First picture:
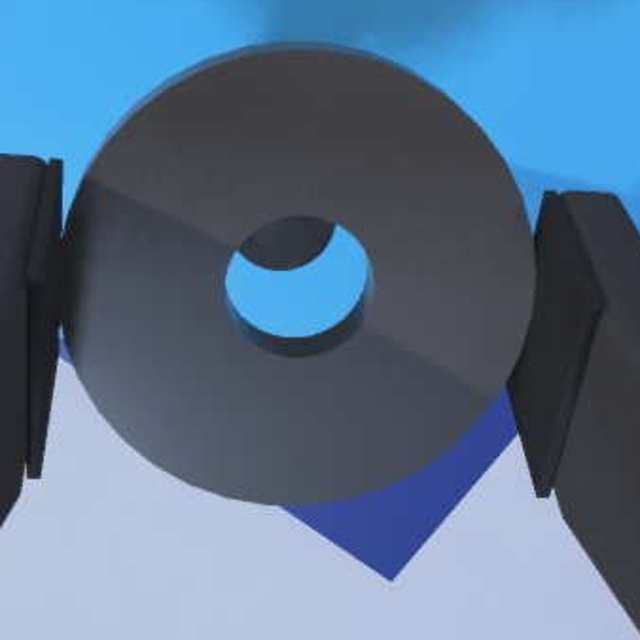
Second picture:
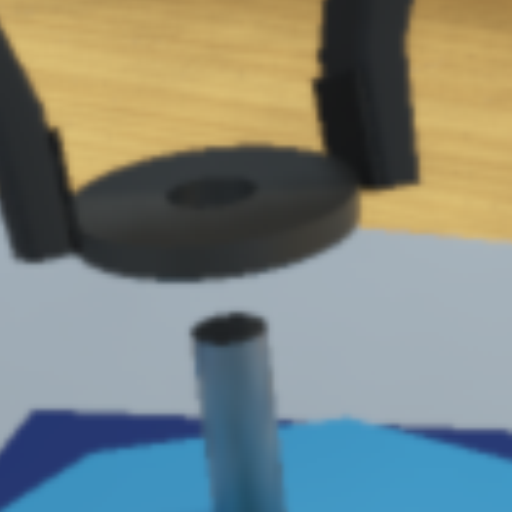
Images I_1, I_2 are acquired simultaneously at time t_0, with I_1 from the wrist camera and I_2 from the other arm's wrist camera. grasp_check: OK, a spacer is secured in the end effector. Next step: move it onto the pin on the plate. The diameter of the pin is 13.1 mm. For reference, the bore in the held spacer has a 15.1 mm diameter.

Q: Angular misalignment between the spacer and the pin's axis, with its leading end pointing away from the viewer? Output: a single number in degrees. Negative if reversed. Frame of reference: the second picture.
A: -1
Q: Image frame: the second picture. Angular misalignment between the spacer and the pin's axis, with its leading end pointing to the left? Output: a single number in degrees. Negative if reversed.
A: 0
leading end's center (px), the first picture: [295, 269]
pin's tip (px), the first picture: [281, 218]
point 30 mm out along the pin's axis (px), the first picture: [303, 299]
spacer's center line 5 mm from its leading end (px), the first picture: [299, 284]
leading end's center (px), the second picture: [215, 225]
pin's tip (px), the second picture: [228, 328]
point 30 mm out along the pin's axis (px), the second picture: [209, 161]
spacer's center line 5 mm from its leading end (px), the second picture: [212, 197]
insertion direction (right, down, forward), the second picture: [0.11, 0.90, 0.41]
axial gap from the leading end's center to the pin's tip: 18.7 mm
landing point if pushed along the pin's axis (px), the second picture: [226, 327]
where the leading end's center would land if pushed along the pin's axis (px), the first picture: [282, 222]
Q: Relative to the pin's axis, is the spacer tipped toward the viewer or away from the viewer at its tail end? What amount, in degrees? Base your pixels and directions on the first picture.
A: 0 degrees
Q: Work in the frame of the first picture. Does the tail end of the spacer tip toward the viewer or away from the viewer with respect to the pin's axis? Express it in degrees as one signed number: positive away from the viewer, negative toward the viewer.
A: 0
